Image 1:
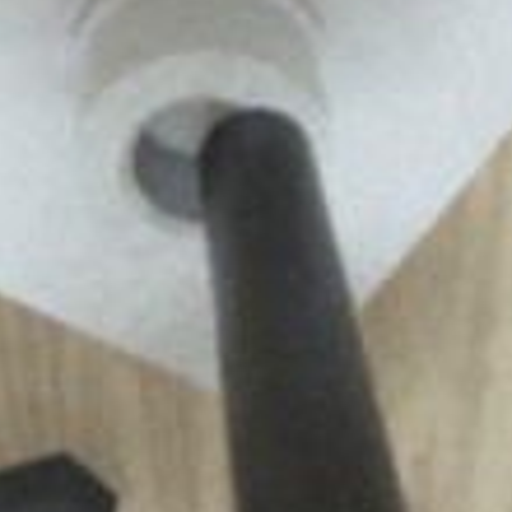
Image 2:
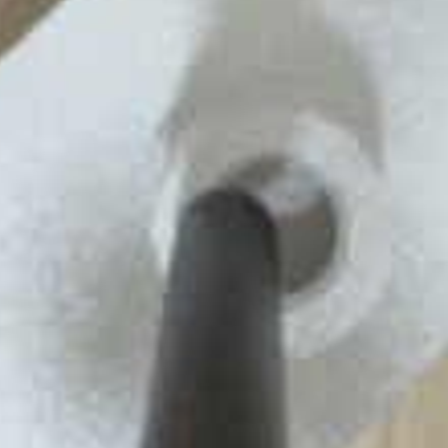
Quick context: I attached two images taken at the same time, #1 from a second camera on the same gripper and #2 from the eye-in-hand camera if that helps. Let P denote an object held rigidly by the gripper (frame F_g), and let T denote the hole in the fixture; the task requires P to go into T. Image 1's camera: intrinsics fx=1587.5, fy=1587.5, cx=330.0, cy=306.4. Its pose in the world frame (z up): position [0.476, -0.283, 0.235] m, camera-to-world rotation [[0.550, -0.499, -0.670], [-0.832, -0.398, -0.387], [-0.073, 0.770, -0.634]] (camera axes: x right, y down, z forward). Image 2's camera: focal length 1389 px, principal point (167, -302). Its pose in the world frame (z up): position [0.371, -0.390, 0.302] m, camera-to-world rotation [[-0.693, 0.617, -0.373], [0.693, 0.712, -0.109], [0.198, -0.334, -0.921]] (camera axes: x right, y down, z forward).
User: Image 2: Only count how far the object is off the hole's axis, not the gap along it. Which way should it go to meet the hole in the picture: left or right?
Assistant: Right

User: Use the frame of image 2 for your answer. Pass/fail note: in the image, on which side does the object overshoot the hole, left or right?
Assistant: Left

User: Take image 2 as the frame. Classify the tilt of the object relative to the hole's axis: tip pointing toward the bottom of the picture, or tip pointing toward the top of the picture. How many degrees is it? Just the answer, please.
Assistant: 7° up

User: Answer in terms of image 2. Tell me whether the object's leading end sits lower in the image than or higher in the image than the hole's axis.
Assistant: Lower

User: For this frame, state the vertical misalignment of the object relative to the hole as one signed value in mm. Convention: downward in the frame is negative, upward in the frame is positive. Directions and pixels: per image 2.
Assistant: -0.9 mm

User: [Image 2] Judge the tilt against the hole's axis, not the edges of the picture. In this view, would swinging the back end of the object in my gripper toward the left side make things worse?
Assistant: Yes

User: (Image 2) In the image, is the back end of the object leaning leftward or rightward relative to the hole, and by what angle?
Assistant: Leftward, 3°
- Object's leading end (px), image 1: (256, 162)
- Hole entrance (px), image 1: (204, 170)
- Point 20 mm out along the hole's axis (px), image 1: (209, 255)
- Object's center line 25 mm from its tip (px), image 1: (271, 246)
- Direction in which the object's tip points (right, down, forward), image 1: [-0.11, -0.48, 0.87]
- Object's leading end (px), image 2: (226, 241)
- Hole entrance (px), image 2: (274, 231)
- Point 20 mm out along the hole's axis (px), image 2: (284, 265)
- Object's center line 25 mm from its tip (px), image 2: (222, 311)
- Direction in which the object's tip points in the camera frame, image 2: [0.06, 0.02, 1.00]
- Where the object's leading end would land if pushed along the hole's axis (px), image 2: (225, 237)
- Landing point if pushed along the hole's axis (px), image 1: (255, 152)

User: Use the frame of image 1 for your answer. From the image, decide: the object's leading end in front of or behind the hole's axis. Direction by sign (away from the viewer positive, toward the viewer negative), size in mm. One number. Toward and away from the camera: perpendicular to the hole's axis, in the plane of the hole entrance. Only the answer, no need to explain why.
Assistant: -2.3
